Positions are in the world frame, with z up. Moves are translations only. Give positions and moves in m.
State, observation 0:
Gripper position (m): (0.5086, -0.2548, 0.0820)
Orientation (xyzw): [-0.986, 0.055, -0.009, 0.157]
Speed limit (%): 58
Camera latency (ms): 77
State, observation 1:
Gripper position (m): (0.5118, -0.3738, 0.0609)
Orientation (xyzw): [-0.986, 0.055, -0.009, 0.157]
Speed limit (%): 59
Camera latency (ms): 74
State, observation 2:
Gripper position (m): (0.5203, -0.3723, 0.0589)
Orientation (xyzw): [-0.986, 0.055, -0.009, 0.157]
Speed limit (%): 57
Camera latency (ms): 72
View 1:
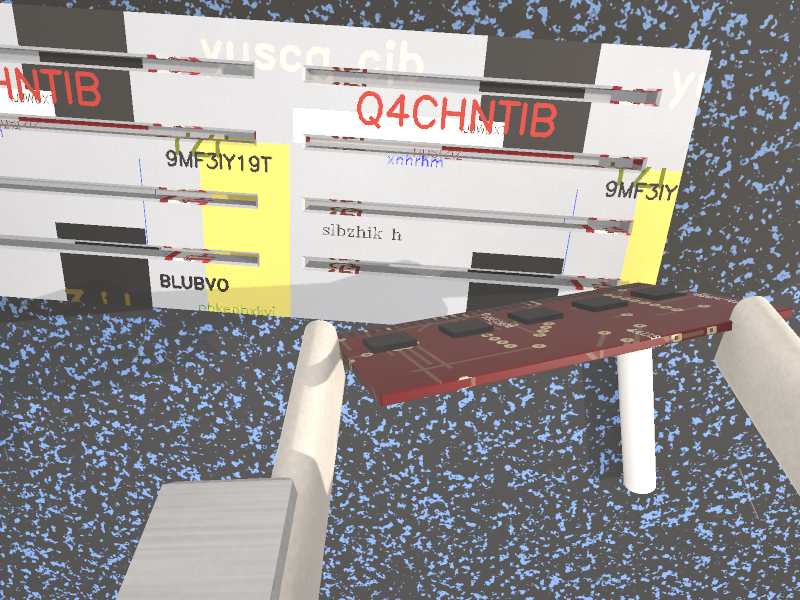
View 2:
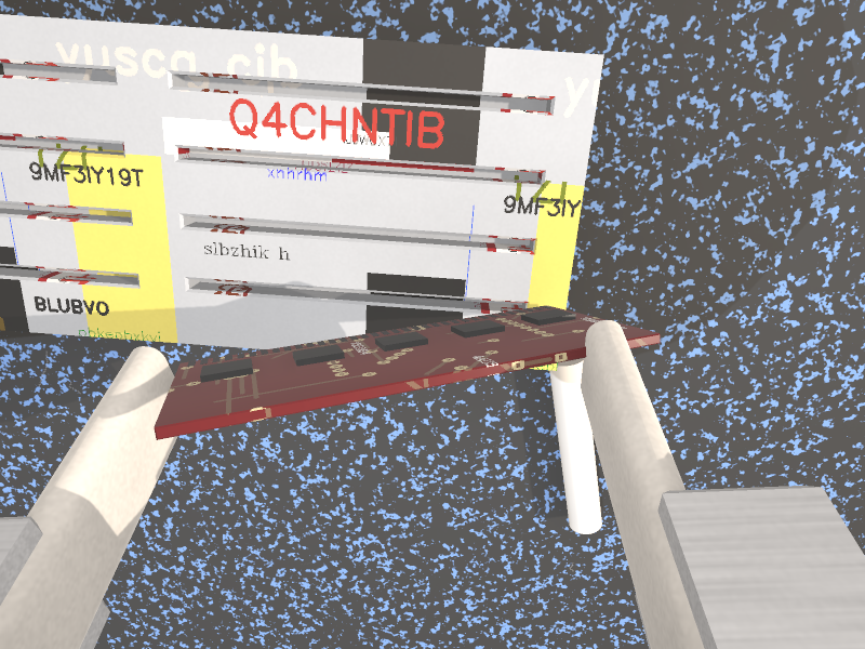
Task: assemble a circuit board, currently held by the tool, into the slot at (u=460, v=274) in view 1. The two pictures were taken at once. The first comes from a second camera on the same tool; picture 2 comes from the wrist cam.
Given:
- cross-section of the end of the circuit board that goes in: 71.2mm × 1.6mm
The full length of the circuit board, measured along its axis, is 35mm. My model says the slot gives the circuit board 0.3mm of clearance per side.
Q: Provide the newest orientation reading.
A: [-0.986, 0.055, -0.009, 0.157]
